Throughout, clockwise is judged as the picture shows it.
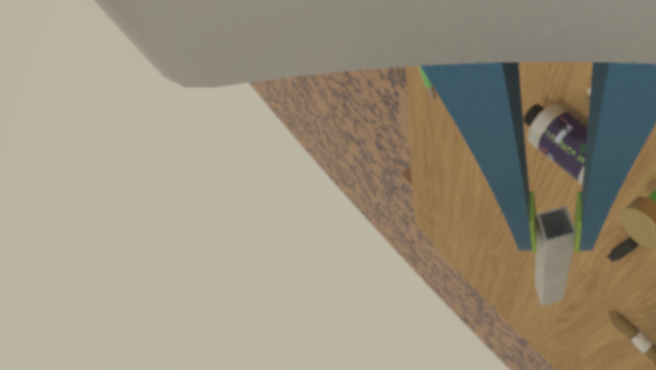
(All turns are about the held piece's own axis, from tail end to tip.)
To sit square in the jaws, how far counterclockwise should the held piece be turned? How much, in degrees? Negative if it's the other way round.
-17.3
